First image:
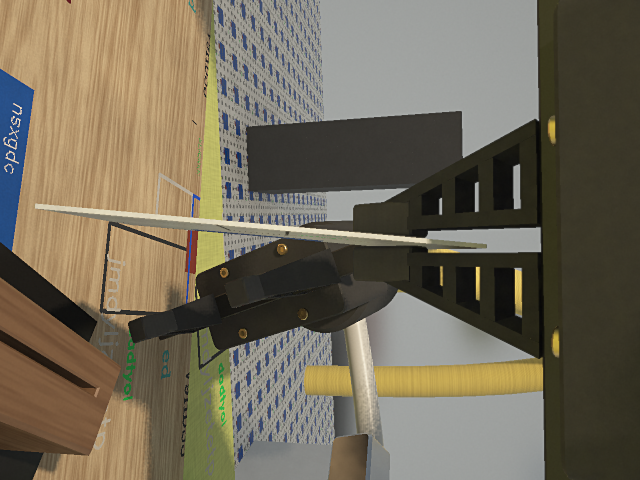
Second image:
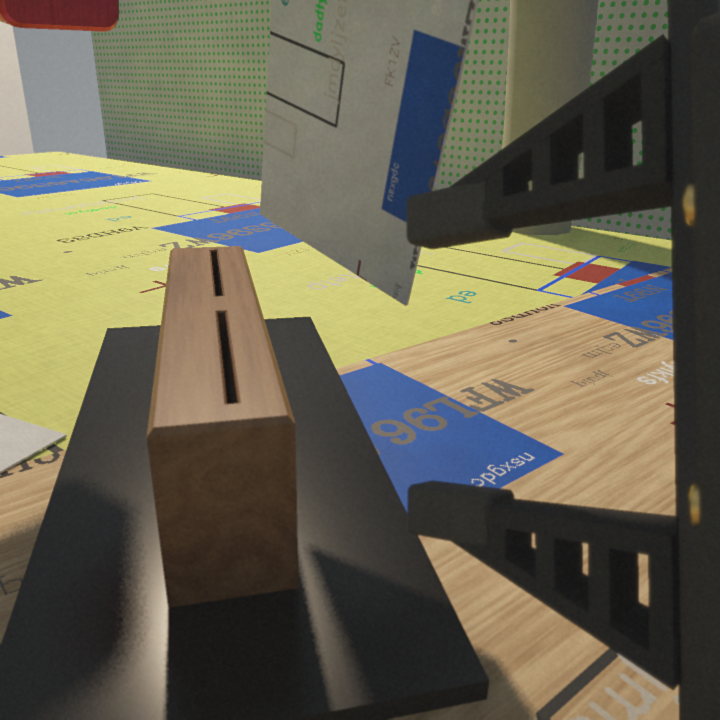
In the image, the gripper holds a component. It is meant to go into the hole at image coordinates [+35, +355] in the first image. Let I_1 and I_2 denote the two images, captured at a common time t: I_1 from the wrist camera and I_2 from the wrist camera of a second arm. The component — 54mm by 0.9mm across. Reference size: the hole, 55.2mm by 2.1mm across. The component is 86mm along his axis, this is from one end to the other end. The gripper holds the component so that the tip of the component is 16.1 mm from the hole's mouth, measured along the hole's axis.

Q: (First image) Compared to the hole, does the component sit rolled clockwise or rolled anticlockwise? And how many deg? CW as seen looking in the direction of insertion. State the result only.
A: 34° anticlockwise
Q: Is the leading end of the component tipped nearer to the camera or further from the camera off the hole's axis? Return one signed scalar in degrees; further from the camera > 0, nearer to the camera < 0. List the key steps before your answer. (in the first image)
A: If it were straight, the component would be seen about 53° from end-on
It's seen about 68° from end-on
Its rear end leans 68 - 53 = 15° further from the camera, so its leading end points nearer to the camera
Answer: -15
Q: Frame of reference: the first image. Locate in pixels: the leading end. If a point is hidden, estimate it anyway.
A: (94, 216)
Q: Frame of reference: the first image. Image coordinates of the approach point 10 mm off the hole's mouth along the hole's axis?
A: (71, 356)
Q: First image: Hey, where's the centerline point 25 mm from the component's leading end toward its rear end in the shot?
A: (199, 226)
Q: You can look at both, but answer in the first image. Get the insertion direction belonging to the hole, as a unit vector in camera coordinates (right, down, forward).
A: [-0.98, 0.02, 0.19]
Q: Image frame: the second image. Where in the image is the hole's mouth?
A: (225, 349)
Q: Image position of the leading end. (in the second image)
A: (328, 256)
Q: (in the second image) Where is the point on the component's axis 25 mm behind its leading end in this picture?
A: (340, 163)
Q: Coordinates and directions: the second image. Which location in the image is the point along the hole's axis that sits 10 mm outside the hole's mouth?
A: (223, 308)
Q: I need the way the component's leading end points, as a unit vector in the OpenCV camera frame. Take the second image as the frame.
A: [-0.15, 0.78, 0.61]
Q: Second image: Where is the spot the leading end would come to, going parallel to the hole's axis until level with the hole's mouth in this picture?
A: (328, 315)
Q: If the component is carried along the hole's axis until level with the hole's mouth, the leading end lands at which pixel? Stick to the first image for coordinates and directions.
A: (36, 219)
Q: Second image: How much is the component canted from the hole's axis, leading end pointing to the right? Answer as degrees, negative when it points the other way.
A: -5
